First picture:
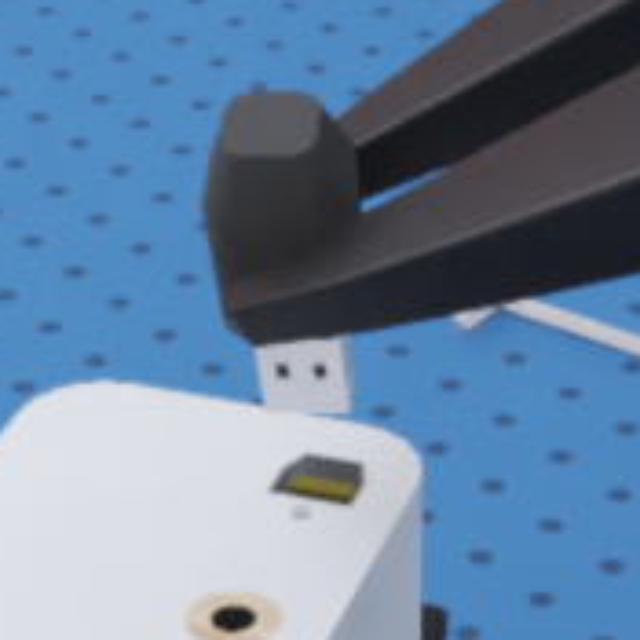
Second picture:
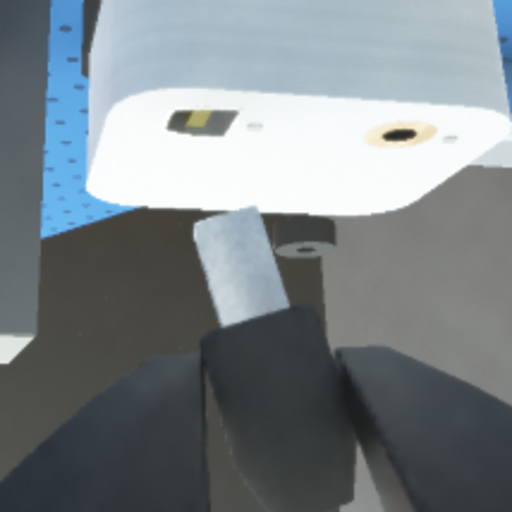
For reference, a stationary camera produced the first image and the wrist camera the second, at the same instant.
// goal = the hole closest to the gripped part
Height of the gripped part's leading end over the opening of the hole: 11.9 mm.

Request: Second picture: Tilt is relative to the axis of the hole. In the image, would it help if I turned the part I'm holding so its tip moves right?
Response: Yes
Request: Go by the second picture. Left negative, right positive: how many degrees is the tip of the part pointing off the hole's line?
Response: -15°
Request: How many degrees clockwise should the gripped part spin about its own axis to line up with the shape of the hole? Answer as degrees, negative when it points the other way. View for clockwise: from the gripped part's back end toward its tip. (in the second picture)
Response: 13
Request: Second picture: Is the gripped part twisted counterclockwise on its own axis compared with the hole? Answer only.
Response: Yes
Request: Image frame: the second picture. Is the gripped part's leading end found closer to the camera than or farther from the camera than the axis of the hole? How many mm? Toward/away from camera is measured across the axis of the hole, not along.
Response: 0.5 mm farther
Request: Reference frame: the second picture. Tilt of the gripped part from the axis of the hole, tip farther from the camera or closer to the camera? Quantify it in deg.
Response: 4° closer
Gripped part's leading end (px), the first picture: (311, 386)
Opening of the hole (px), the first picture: (322, 478)
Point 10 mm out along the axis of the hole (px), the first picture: (320, 391)
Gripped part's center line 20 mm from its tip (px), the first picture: (286, 227)
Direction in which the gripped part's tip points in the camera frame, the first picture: [0.05, 0.57, 0.82]
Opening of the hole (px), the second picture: (200, 122)
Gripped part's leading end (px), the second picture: (223, 220)
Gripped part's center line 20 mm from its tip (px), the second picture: (277, 395)
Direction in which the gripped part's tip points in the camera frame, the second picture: [-0.27, -0.92, 0.30]
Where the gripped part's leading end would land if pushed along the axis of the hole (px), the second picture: (220, 123)
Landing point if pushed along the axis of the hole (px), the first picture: (314, 491)
